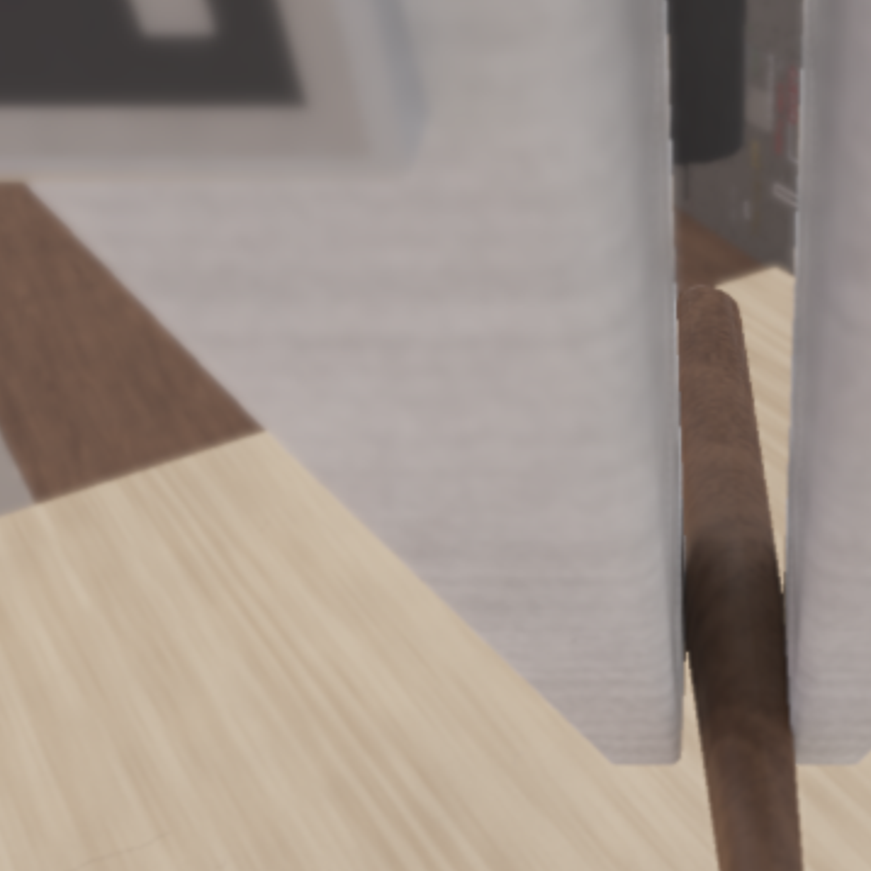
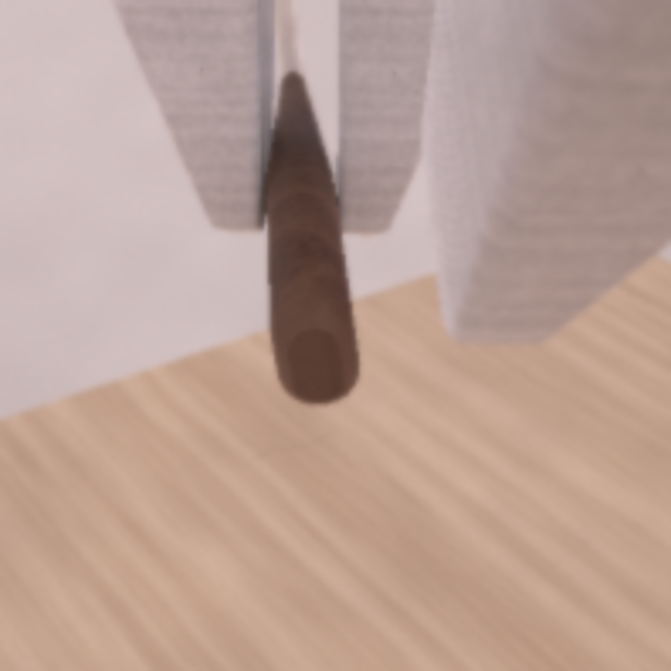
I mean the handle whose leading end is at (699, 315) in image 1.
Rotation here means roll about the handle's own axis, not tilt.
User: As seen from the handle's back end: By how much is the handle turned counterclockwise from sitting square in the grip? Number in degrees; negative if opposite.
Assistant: -9
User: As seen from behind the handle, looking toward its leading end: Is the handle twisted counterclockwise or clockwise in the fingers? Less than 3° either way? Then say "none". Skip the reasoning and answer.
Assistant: clockwise
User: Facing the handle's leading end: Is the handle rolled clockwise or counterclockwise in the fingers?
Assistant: counterclockwise
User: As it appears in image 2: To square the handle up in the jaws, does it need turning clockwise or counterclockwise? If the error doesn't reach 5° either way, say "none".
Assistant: clockwise
